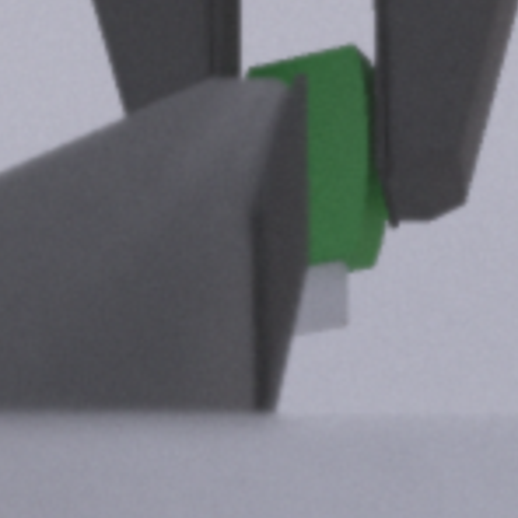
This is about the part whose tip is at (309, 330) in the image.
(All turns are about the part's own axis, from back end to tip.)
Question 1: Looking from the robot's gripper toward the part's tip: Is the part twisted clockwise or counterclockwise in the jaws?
clockwise

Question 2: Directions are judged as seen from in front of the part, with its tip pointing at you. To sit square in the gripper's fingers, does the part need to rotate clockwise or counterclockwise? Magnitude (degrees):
19° clockwise
